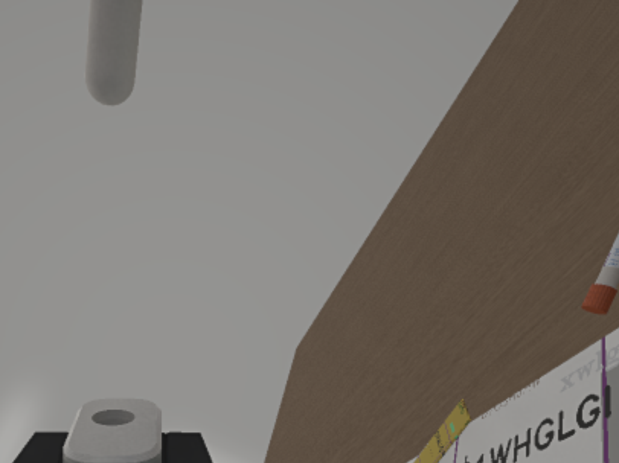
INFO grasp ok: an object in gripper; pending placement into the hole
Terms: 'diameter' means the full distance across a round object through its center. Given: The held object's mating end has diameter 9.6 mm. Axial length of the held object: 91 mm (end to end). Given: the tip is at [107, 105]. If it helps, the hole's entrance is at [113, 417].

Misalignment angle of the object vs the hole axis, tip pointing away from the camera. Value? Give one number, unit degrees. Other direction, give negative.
3
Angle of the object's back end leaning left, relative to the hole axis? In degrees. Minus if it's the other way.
-6
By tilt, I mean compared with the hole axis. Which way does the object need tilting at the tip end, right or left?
Right
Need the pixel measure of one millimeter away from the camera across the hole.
1.6
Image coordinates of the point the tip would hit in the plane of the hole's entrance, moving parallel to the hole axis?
[114, 425]
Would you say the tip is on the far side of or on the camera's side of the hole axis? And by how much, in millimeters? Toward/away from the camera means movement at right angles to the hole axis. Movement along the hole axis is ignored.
Camera's side, 4.9 mm
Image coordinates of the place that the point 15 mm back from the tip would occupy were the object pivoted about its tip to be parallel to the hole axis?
[106, 18]
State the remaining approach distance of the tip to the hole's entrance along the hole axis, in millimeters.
67.3 mm
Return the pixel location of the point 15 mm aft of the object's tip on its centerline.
[114, 18]
